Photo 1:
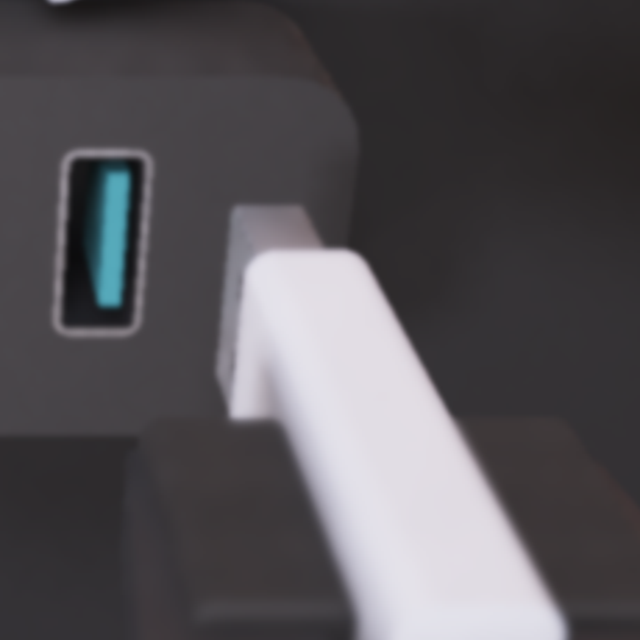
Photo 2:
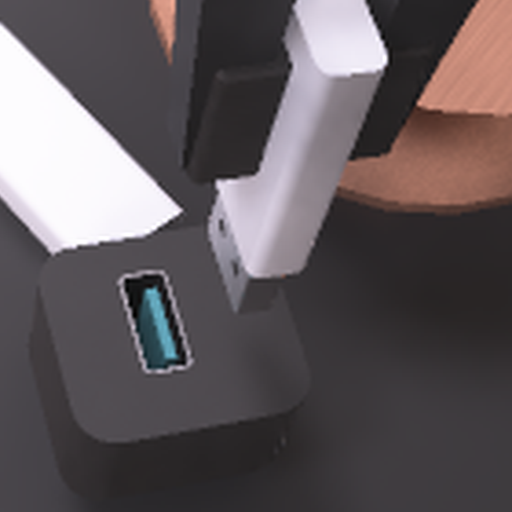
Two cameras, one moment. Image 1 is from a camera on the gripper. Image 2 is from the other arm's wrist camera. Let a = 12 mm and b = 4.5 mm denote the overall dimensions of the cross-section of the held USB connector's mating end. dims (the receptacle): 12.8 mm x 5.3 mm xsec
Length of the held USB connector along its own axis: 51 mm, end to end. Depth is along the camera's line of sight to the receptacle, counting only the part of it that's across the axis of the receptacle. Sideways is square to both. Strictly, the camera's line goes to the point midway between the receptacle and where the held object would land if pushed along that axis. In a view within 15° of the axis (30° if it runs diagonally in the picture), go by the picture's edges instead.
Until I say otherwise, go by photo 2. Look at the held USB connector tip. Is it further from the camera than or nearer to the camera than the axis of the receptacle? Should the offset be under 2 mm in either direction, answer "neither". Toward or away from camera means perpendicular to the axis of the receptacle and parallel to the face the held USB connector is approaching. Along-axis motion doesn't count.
further
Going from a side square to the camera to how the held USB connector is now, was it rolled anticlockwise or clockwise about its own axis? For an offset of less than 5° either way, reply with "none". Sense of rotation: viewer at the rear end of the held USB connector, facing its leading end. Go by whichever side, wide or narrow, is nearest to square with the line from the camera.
anticlockwise
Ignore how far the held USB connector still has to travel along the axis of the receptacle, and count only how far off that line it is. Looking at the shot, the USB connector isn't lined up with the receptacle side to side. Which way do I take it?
Left
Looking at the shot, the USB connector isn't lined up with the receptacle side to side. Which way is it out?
Right
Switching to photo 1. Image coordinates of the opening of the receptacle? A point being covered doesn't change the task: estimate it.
(102, 244)
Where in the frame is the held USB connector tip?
(258, 291)
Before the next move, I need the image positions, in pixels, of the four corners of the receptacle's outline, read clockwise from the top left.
(68, 155), (147, 155), (134, 330), (58, 329)
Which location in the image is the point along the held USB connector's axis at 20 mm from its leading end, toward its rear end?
(319, 435)
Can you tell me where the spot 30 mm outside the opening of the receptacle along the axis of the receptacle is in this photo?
(159, 451)
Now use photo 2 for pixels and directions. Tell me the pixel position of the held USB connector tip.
(238, 268)
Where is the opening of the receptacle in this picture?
(155, 321)
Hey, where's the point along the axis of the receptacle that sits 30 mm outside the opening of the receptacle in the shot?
(192, 189)
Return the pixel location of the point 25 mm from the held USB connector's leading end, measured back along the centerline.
(279, 152)
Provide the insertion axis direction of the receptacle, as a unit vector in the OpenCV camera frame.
[-0.01, 0.42, 0.91]
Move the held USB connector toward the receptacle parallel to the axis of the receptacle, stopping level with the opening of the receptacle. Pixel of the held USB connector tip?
(225, 305)
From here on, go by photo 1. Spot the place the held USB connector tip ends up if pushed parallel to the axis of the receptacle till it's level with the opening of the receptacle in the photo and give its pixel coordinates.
(236, 238)
